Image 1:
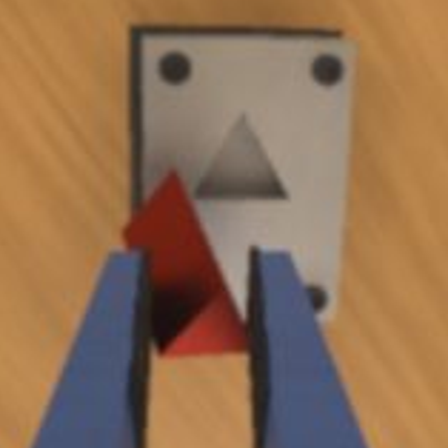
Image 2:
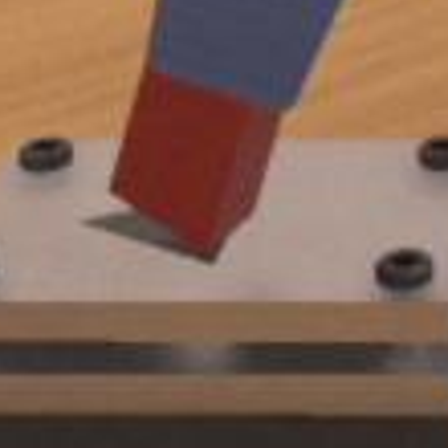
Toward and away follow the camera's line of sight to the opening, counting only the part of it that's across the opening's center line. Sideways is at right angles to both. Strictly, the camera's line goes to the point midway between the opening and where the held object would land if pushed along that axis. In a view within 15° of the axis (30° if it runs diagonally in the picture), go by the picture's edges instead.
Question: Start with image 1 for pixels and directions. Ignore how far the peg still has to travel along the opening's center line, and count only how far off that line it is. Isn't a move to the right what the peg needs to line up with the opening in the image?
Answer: Yes

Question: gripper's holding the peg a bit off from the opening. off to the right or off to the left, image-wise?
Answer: to the left

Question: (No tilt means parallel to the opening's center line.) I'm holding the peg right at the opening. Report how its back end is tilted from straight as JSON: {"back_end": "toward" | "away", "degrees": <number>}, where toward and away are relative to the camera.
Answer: {"back_end": "away", "degrees": 20}

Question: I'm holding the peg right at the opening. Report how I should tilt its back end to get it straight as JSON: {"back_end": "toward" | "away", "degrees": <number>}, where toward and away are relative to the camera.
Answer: {"back_end": "toward", "degrees": 20}

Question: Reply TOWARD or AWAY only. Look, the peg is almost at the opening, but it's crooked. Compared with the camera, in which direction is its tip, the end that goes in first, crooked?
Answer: TOWARD

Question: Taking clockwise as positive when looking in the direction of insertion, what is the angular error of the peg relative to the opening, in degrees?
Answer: 6°

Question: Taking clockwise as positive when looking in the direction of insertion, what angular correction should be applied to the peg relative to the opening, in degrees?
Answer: -6°
